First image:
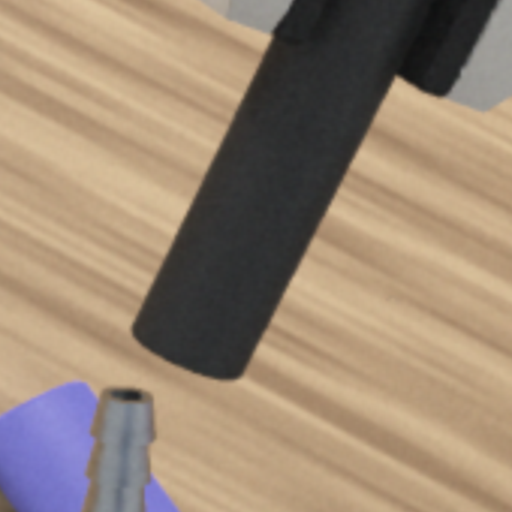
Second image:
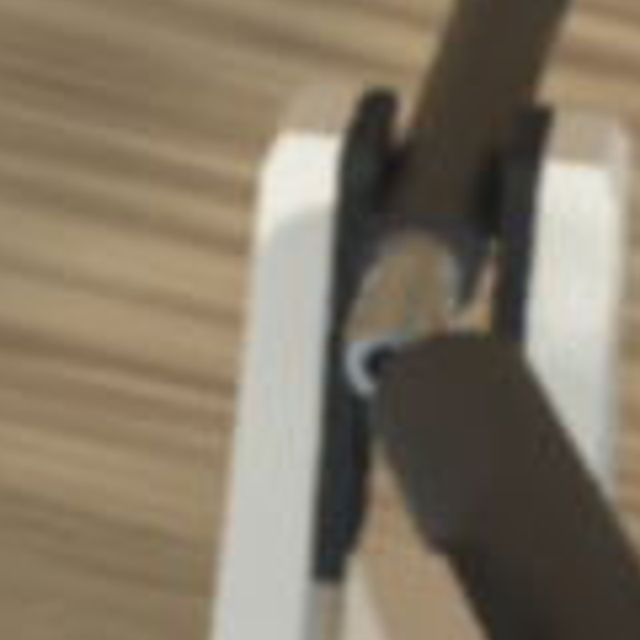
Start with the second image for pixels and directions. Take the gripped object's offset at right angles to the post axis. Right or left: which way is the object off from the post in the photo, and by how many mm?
Right, 3.6 mm
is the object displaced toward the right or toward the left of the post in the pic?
toward the right
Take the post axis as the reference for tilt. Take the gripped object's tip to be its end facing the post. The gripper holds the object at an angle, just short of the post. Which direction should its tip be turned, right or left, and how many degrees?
Right, 19 degrees
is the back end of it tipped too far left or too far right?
right
